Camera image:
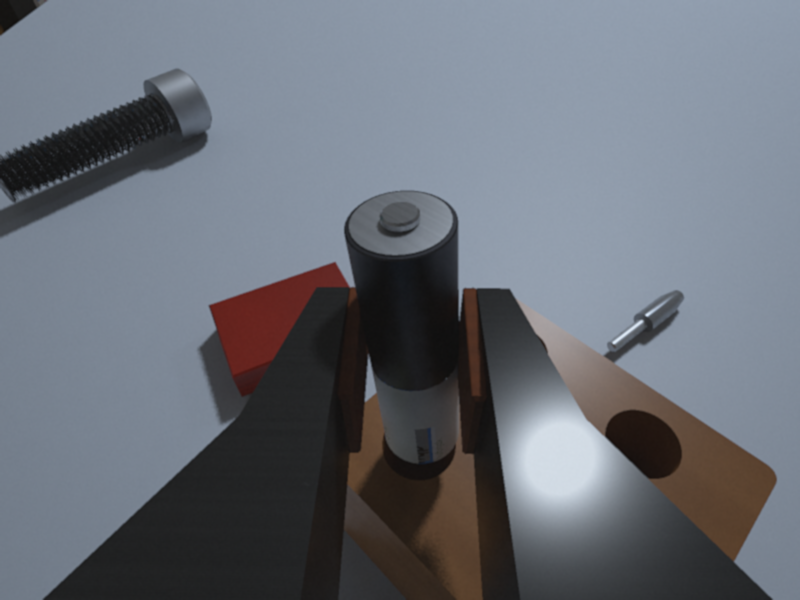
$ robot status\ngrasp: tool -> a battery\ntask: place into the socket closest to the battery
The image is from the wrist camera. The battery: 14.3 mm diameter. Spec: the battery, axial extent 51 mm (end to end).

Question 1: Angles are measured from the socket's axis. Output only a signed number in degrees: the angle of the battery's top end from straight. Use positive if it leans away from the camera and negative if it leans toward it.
4
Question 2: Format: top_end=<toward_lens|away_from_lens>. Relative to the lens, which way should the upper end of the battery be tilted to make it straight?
top_end=toward_lens
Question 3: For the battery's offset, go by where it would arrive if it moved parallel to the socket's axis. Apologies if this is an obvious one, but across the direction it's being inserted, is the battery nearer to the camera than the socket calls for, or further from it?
nearer
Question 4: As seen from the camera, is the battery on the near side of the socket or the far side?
near
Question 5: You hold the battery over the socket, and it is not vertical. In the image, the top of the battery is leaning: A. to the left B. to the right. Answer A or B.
A
